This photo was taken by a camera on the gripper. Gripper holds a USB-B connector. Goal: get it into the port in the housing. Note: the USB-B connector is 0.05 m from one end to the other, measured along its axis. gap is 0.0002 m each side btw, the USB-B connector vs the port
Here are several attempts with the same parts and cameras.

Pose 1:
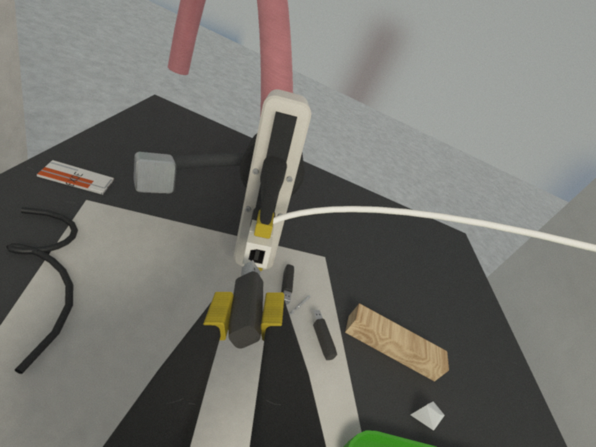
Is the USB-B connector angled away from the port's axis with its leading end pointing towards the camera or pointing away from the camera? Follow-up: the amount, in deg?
1.7° away
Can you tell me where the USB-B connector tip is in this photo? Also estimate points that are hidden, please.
(250, 268)
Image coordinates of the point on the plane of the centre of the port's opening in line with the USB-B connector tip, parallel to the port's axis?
(253, 254)

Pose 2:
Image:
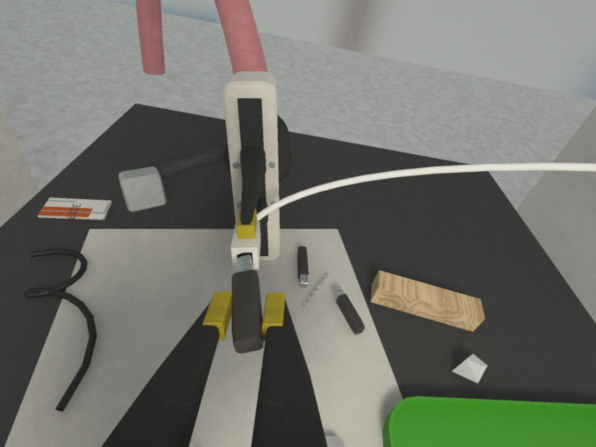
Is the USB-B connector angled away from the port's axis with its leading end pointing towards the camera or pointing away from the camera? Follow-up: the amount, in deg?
4.9° towards
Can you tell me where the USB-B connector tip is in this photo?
(244, 261)
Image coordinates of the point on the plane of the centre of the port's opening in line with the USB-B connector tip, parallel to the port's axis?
(245, 253)

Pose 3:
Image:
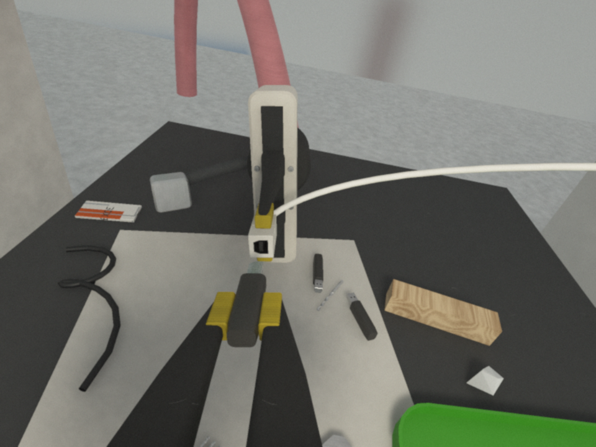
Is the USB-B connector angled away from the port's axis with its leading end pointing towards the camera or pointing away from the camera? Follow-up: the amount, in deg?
0.0°
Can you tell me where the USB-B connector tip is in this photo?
(256, 267)
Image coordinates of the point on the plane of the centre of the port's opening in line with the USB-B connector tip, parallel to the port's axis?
(260, 247)

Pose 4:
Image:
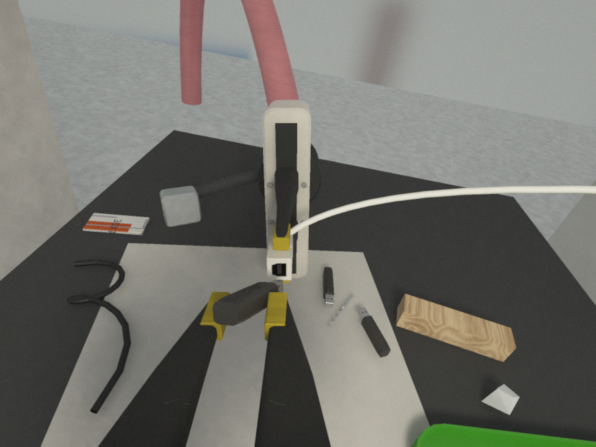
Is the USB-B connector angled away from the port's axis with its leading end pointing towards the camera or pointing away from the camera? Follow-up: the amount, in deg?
21.6° away
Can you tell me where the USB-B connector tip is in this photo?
(277, 286)
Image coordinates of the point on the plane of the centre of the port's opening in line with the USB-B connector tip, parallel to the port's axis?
(279, 269)

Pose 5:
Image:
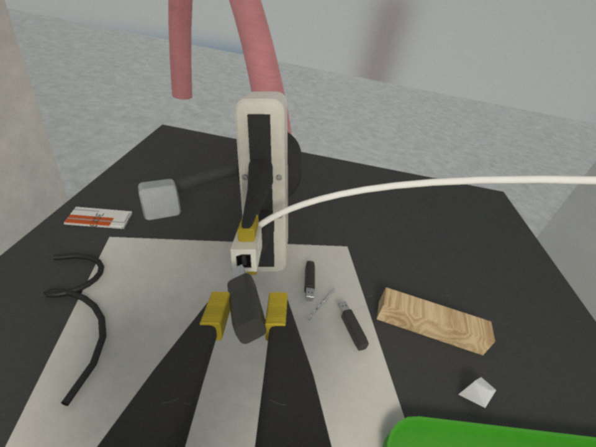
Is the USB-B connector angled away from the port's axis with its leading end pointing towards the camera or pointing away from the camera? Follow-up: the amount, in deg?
11.2° away
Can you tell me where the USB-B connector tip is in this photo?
(238, 273)
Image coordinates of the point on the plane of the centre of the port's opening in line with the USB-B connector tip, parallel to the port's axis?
(243, 258)

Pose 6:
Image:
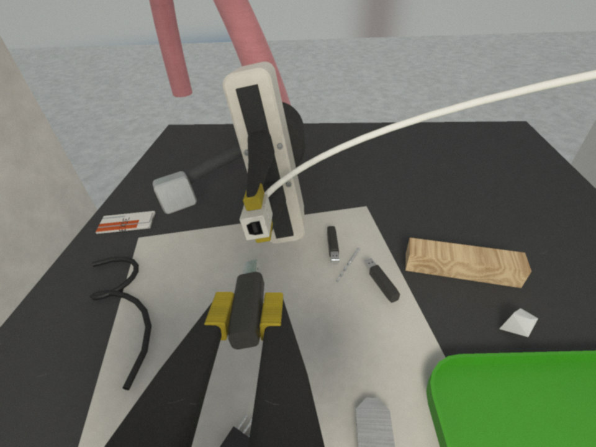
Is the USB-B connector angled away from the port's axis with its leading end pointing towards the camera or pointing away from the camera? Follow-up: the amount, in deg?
2.1° away
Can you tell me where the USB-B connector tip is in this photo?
(252, 266)
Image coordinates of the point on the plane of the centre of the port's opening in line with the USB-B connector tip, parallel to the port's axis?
(257, 238)

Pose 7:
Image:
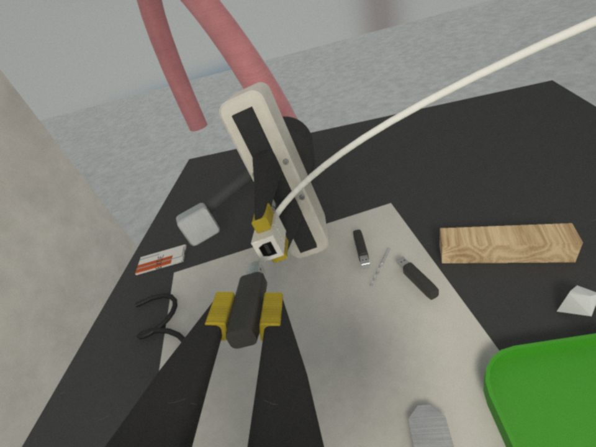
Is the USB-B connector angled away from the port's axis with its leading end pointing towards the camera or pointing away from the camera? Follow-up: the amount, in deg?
2.0° away
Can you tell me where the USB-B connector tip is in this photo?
(256, 267)
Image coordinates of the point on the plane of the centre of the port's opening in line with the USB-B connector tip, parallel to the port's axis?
(260, 246)
